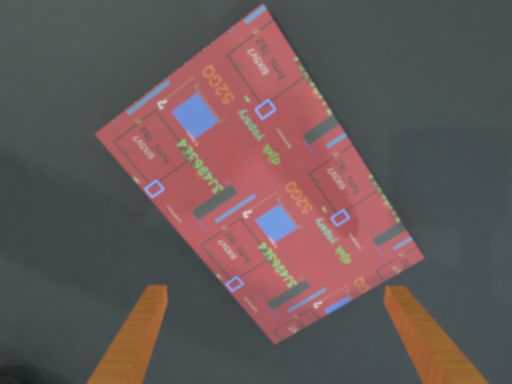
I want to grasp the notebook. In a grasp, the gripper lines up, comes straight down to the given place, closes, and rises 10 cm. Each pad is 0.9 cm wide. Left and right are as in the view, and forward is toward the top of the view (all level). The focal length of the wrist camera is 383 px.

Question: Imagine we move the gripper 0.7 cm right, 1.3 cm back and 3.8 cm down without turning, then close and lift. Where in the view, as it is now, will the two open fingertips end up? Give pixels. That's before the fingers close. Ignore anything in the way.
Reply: [199, 270] and [371, 270]

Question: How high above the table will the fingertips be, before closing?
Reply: 0.5 cm

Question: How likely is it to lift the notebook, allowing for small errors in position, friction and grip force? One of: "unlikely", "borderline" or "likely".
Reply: unlikely

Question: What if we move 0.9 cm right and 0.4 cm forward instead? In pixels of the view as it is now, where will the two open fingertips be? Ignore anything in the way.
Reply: [190, 285] and [410, 286]

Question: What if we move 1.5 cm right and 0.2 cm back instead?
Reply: [206, 297] and [423, 297]

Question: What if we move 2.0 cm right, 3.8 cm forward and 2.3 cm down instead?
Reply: [220, 182] and [426, 183]

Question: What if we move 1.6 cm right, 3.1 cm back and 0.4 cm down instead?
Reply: [211, 349] and [411, 349]

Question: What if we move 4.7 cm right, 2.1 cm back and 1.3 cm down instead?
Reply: [285, 316] and [477, 316]

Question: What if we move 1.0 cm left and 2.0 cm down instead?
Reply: [154, 266] and [347, 267]

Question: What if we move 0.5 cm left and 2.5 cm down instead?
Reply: [167, 261] and [356, 261]
